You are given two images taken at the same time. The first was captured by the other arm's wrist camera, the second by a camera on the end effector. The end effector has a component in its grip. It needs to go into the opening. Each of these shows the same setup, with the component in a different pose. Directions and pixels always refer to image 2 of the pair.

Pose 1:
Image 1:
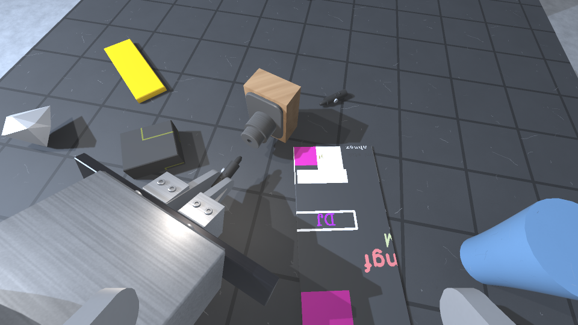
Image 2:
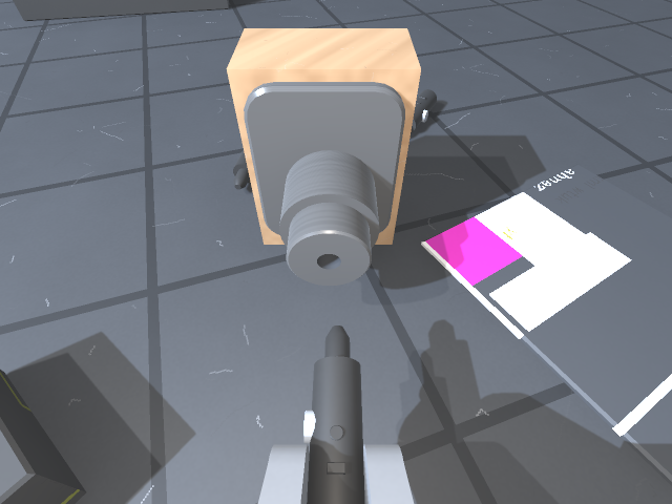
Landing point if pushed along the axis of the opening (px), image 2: (337, 264)

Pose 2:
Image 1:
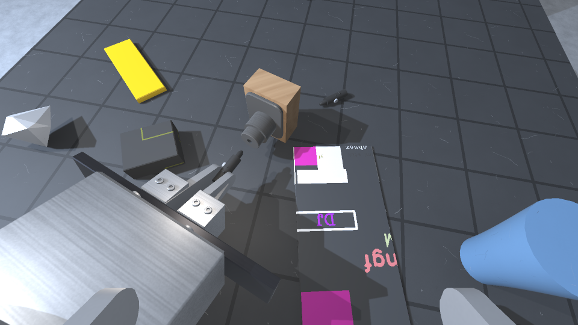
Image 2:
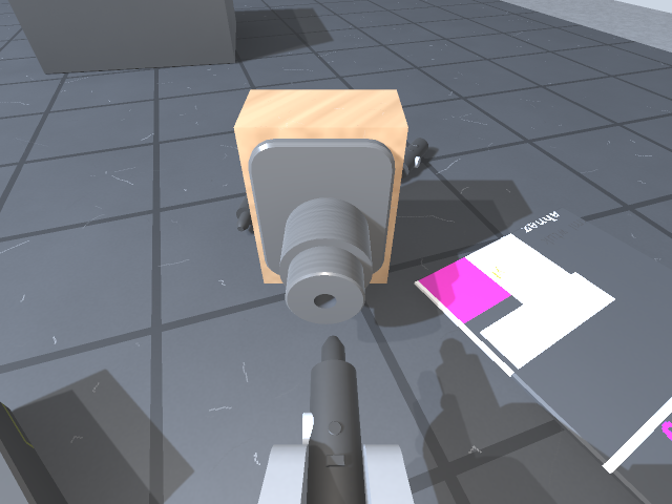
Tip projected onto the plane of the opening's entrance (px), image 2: (333, 289)

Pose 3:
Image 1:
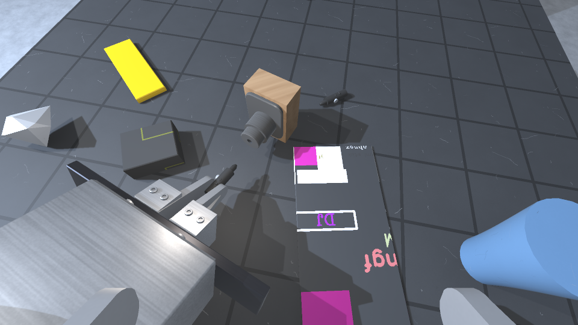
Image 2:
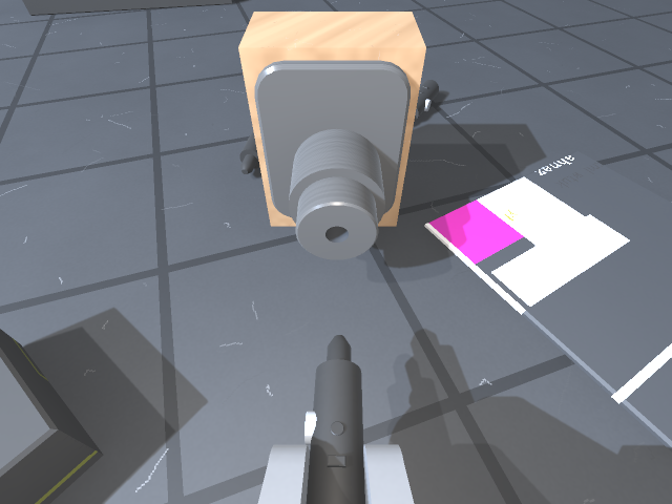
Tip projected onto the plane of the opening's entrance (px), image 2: (338, 253)
